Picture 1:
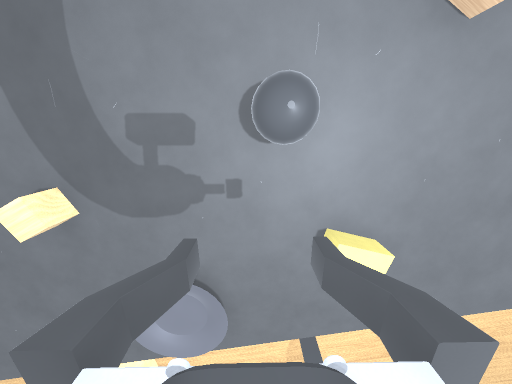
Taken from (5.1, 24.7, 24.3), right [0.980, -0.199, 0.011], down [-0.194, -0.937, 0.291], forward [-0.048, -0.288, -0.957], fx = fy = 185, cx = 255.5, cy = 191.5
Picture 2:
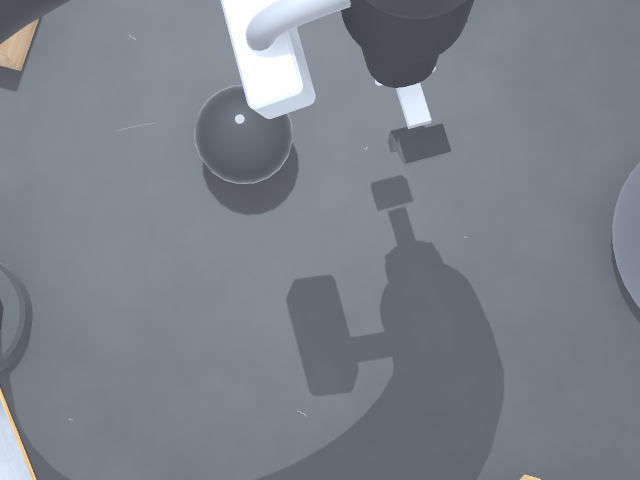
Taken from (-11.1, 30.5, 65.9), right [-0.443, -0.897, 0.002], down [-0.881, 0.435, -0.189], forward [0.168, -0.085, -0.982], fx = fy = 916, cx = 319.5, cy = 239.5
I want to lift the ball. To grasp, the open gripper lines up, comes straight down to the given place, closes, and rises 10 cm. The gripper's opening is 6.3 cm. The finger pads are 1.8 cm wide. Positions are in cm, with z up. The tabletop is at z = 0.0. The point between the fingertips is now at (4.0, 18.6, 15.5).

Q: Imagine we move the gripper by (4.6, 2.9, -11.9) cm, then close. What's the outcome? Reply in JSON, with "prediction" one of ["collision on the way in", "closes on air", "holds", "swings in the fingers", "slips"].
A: {"prediction": "closes on air"}

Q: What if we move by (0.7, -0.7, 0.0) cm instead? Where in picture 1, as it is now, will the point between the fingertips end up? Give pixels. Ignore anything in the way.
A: (270, 260)

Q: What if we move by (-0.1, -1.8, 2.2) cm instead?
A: (261, 311)

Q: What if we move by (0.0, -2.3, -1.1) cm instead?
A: (262, 270)

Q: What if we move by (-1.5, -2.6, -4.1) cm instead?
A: (242, 251)

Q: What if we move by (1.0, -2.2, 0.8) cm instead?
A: (280, 291)

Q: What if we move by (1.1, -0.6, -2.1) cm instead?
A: (272, 237)

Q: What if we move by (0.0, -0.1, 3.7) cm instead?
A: (256, 315)
